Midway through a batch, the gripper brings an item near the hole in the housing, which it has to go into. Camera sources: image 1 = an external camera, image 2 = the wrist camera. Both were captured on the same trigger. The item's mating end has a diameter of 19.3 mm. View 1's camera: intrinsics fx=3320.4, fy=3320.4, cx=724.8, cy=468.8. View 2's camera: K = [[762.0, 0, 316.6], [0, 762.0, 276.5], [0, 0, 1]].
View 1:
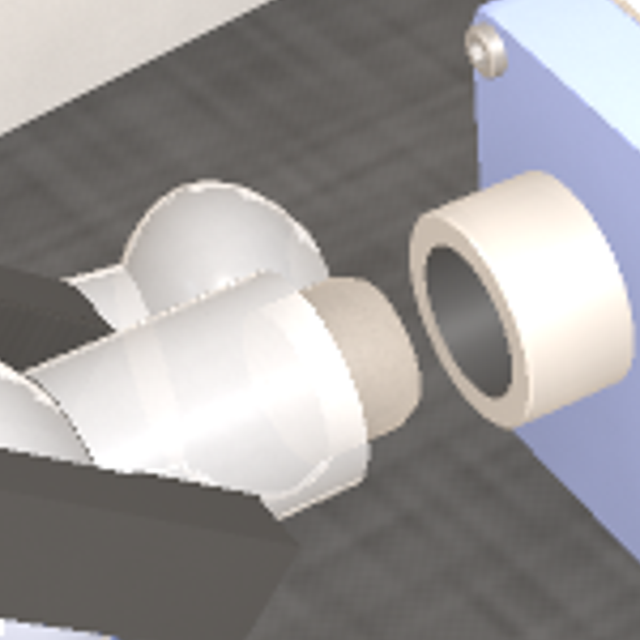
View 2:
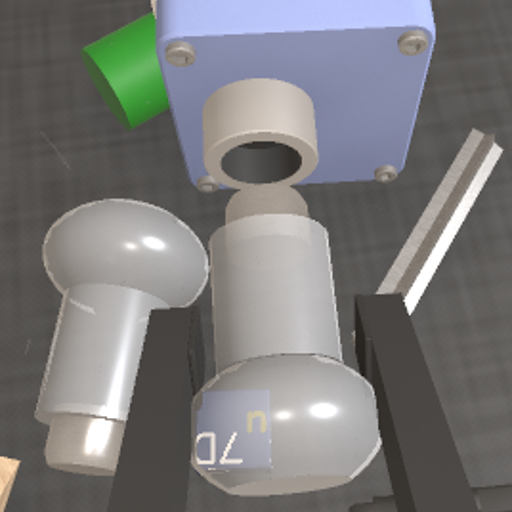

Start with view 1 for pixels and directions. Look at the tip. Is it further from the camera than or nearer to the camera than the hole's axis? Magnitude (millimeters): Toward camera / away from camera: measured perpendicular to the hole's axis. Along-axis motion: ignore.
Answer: nearer, 2.1 mm
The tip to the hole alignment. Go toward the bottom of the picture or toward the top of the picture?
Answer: down
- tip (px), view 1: [382, 344]
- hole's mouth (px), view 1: [468, 322]
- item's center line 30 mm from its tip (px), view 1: [159, 444]
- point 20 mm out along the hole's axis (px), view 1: [323, 384]
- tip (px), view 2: [265, 201]
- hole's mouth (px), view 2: [261, 163]
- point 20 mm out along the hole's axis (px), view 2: [266, 237]
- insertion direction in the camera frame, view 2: [-0.08, -0.92, 0.39]
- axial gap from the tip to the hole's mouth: 11.9 mm
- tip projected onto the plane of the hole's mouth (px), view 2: [262, 157]
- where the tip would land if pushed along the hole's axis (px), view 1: [468, 307]
